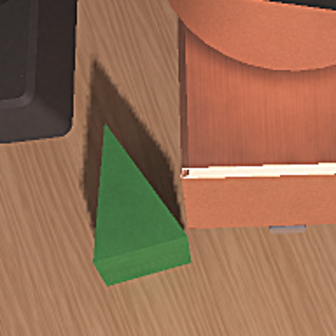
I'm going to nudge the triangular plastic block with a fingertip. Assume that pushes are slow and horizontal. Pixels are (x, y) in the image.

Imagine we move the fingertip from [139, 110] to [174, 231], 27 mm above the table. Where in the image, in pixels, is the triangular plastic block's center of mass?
[133, 221]

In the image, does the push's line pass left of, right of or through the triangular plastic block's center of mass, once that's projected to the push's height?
Right of it

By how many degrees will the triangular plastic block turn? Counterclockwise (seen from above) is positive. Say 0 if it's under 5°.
-10
